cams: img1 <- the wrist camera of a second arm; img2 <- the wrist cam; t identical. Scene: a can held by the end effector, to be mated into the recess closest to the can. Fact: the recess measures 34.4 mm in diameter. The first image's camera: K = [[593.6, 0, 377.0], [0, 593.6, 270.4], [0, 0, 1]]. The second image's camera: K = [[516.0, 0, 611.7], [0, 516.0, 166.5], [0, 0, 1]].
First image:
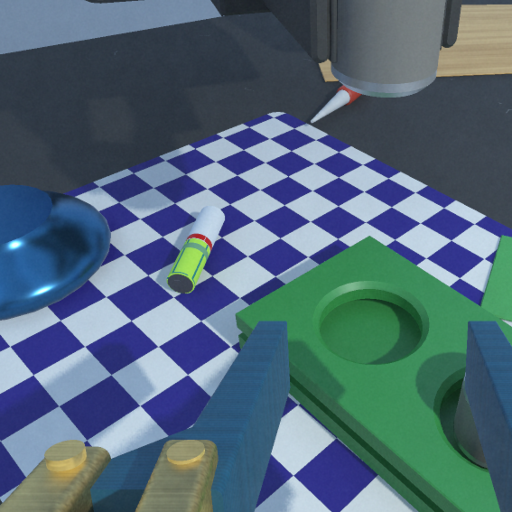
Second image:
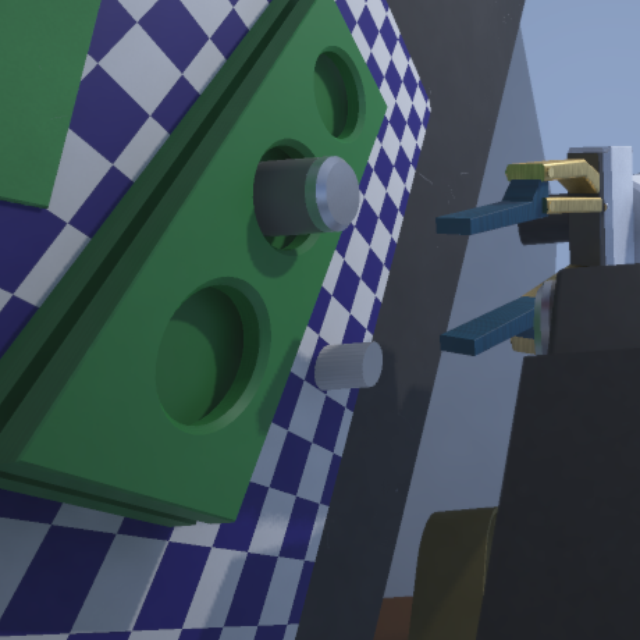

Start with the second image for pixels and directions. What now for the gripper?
It's lined up and straight, so slide it straight in.
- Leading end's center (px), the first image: (383, 78)
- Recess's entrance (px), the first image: (371, 319)
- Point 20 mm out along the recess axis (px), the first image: (374, 274)
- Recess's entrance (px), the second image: (221, 351)
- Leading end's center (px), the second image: (540, 329)
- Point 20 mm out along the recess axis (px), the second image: (298, 346)
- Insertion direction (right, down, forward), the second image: [-1.00, 0.08, 0.01]
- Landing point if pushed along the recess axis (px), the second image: (226, 352)
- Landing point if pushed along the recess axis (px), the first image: (368, 323)
